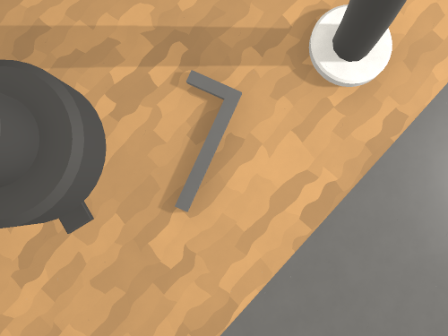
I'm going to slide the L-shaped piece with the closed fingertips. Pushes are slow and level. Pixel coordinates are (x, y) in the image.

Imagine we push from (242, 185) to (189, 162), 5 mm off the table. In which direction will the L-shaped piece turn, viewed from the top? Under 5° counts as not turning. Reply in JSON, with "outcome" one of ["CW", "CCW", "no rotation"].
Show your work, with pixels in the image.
In the image, it goes mostly left.
The center of mass is at (208, 133).
The push's line passes below the center of mass.
Pushing left, below the center of mass, turns it clockwise.
Answer: {"outcome": "CW"}
